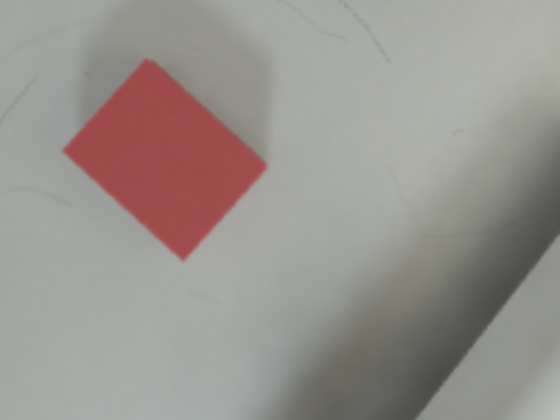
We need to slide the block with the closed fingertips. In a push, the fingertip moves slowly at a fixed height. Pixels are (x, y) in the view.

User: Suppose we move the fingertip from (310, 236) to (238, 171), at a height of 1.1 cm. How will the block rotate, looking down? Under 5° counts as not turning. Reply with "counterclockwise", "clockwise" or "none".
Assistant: counterclockwise
